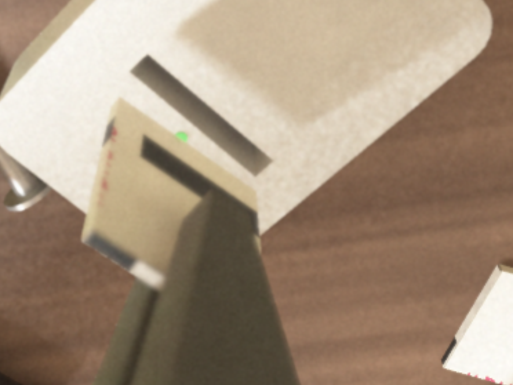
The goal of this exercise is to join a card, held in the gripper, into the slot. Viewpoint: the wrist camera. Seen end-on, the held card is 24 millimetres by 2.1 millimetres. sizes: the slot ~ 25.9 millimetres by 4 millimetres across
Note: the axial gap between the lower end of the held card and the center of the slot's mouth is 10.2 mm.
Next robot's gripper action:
Twist the card 5° clockwise, as seen from its rear end. Move the card 2.5 mm right. Then slide it straight in.
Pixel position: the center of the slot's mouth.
(202, 117)
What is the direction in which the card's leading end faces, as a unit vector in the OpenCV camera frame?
[0.07, -0.45, 0.89]
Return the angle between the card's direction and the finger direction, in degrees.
0
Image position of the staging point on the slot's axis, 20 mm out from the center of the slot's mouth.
(201, 188)
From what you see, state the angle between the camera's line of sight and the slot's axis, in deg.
28
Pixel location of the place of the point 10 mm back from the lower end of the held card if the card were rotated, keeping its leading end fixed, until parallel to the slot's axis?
(182, 187)
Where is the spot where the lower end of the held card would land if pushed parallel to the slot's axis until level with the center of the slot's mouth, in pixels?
(186, 115)
